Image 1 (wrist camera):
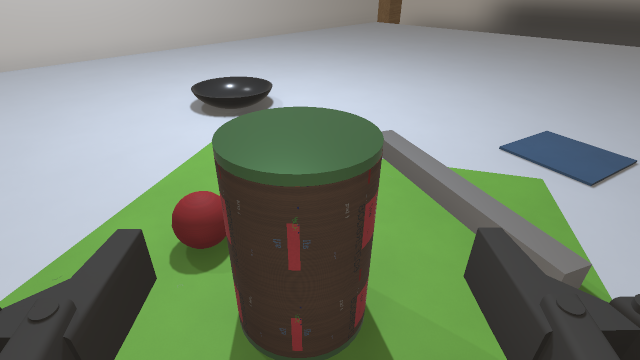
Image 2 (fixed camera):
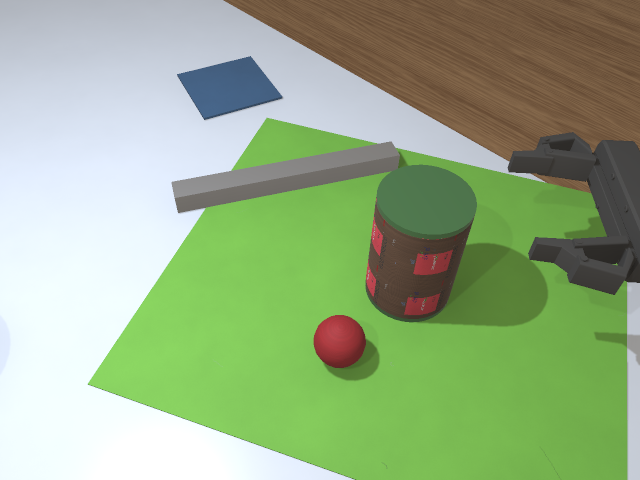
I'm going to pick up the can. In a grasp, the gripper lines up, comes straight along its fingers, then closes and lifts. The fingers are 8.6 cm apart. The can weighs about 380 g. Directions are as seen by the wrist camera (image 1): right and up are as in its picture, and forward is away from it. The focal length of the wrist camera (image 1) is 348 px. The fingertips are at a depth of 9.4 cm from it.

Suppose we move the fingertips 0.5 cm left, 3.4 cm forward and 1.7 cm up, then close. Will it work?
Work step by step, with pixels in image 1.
Open fingertips: [182, 188] and [418, 188]
Their height above the table: 10.3 cm
Way in: clear.
The fingers overlap it by 0.3 cm from their tips.
They only catch its edge, so the first finger pushes it aside.
Answer: No.
